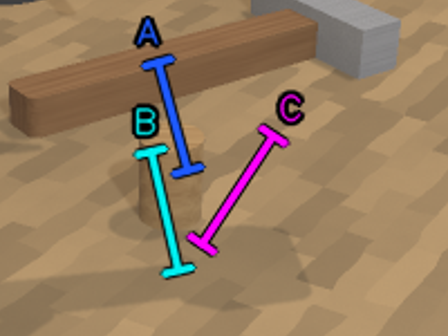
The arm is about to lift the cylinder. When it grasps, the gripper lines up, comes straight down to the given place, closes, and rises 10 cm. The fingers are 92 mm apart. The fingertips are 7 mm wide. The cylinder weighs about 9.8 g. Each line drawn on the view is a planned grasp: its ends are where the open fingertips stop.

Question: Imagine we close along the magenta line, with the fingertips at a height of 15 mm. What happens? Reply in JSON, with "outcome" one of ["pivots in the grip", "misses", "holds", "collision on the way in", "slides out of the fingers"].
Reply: {"outcome": "misses"}
